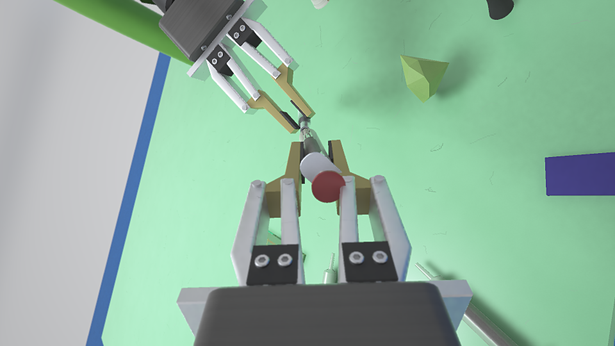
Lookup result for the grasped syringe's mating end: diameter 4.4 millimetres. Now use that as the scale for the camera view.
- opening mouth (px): (305, 130)
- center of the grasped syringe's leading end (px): (305, 130)
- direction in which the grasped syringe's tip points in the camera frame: [-0.11, -0.38, 0.92]
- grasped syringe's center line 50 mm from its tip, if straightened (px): (307, 150)
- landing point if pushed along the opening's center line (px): (305, 126)

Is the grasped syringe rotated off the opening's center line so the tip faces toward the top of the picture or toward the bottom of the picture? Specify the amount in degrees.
0°

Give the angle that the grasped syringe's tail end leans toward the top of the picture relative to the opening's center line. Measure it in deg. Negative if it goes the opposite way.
0

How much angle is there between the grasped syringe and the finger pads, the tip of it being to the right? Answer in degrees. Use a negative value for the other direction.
-7

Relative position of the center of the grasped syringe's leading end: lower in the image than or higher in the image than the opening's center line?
higher

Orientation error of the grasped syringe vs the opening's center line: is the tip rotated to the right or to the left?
left
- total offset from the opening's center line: 3.6 mm
